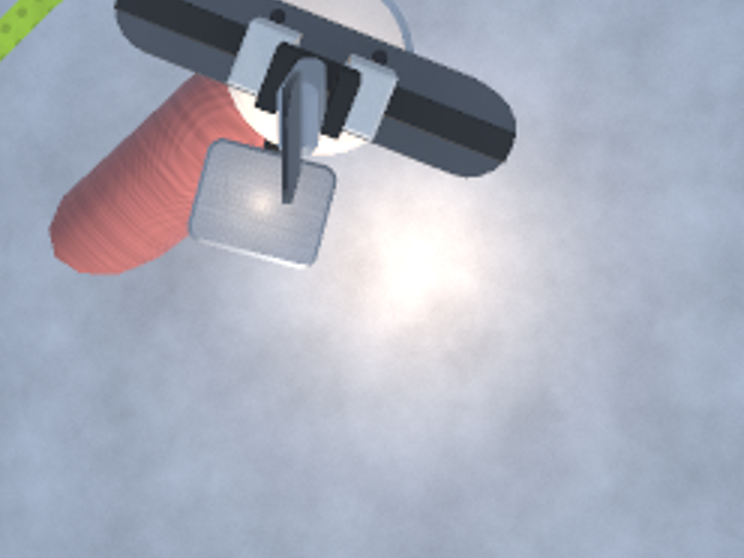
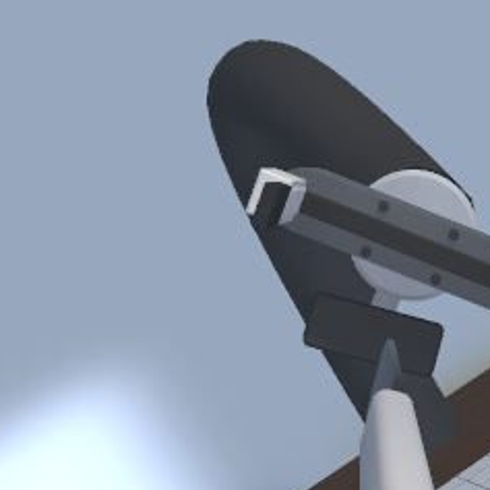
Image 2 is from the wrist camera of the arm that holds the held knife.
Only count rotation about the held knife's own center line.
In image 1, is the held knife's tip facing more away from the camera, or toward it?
Toward

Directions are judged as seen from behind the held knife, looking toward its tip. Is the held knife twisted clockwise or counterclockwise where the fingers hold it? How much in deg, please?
22 deg clockwise

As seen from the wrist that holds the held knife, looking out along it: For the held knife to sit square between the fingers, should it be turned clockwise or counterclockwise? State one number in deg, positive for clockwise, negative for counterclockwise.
-22

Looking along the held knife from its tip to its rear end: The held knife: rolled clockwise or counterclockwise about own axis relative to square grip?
Counterclockwise
